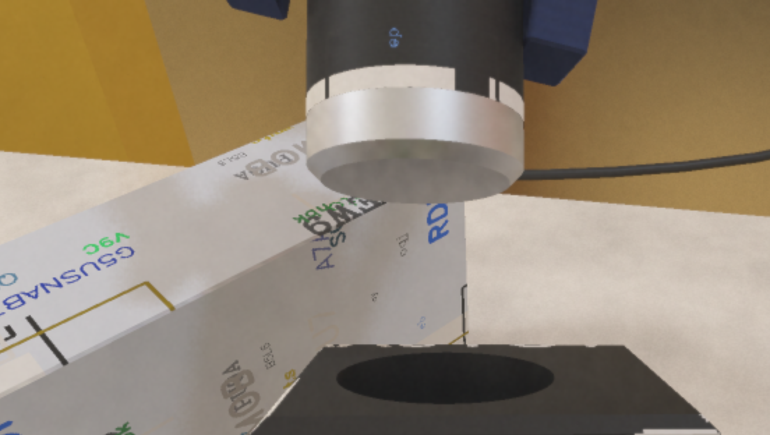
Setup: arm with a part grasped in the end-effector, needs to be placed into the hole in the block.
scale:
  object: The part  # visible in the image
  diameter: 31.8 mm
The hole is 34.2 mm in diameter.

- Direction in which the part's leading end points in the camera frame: [0.00, 1.00, -0.04]
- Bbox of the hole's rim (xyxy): [336, 352, 554, 403]
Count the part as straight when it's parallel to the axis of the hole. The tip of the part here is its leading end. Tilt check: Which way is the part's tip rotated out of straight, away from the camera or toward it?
The tip is rotated 13° toward the camera.
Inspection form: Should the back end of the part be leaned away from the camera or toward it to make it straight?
The back end should be leaned 13° toward the camera.
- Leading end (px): (416, 183)
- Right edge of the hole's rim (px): (553, 373)
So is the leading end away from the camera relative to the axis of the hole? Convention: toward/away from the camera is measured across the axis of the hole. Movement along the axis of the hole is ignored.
No
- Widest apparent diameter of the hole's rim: 218 px
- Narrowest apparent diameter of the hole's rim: 52 px
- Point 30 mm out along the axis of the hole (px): (446, 180)
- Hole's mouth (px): (446, 374)
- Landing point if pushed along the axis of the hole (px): (417, 377)
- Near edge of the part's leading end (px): (414, 158)
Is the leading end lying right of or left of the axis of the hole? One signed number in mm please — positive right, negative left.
-4.4
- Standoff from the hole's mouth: 29.5 mm
